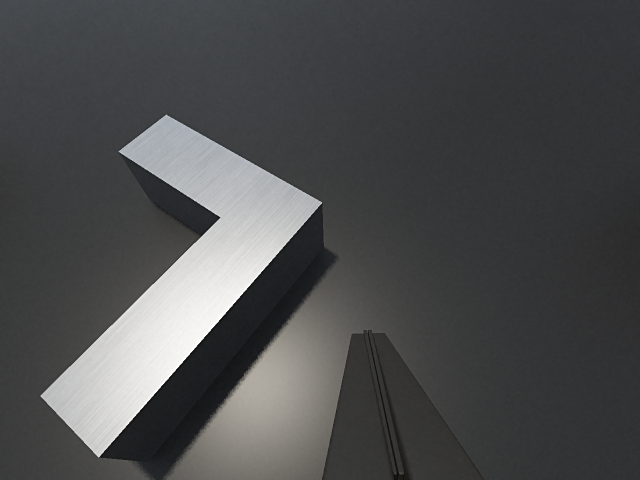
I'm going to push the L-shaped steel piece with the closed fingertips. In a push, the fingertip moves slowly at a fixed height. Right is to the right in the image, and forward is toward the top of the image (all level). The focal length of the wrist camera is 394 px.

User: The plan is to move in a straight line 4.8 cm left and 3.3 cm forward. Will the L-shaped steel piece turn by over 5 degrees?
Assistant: No
